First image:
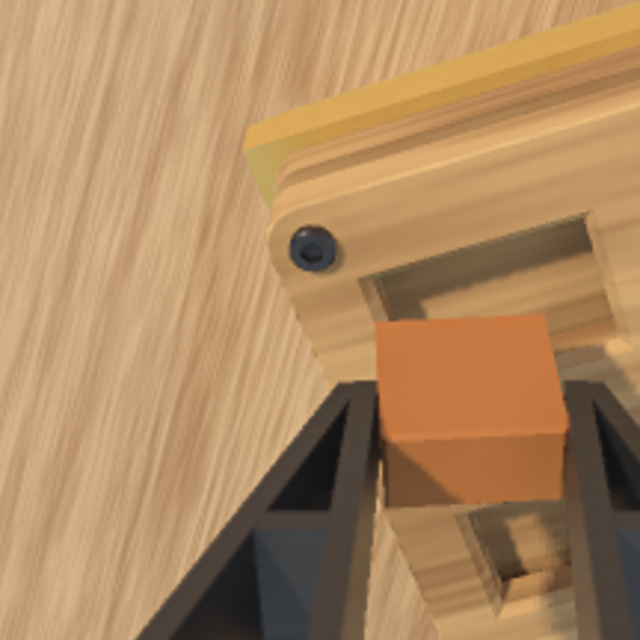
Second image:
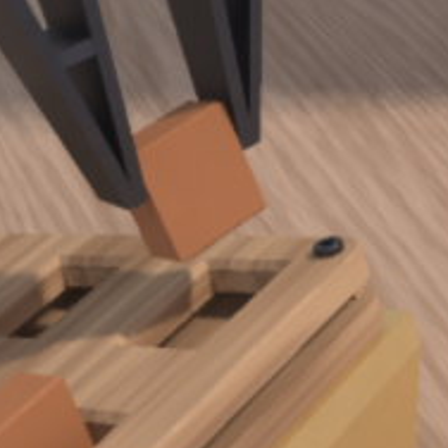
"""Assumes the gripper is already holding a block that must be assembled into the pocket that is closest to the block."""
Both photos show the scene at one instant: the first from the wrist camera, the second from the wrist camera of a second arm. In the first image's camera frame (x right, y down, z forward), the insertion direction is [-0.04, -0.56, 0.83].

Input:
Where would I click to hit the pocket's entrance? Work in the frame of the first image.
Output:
(498, 315)
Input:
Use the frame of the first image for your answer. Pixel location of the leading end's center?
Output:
(459, 351)
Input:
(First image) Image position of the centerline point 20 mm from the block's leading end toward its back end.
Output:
(474, 466)
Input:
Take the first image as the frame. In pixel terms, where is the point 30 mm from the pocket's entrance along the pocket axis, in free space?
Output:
(515, 462)
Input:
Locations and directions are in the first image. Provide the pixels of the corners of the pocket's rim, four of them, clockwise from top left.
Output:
(371, 285), (585, 223), (620, 343), (418, 399)
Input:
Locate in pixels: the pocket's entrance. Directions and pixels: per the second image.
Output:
(201, 301)
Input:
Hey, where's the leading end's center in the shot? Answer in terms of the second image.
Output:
(210, 233)
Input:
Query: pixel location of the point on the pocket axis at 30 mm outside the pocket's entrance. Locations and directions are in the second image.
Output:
(143, 147)
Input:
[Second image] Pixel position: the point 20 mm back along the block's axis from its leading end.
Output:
(162, 130)
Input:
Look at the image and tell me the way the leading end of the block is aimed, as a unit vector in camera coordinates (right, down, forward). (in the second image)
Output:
[0.37, 0.82, 0.43]
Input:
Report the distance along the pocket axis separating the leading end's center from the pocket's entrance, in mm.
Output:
11 mm
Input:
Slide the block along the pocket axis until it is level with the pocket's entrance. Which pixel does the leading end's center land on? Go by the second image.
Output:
(230, 289)
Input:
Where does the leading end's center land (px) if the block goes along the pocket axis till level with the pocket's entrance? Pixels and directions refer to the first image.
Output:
(455, 302)
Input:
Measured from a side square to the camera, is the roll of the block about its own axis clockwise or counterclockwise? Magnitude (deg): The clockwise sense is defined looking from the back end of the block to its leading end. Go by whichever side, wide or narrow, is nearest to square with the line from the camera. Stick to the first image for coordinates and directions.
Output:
clockwise, 6°
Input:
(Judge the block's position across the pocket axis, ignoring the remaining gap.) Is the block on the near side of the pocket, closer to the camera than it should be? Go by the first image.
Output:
Yes
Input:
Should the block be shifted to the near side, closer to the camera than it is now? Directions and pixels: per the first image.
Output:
No
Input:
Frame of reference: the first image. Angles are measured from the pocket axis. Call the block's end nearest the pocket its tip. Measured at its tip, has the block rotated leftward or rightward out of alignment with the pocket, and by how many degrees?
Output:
Leftward, 2°
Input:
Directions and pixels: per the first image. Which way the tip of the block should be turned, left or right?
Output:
It should be turned to the right.
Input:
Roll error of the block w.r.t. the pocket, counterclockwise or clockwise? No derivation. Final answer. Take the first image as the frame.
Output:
clockwise
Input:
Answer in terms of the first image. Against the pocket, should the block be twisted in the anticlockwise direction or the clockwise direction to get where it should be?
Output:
anticlockwise
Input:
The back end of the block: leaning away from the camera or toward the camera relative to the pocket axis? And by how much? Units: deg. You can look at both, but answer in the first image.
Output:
away, 5°
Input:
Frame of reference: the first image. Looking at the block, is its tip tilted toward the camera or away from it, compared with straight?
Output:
toward
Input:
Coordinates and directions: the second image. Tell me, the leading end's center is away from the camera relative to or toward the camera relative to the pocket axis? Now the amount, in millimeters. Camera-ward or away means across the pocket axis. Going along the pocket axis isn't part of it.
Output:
away, 1 mm
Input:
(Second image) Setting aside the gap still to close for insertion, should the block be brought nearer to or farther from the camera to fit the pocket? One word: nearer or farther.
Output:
nearer
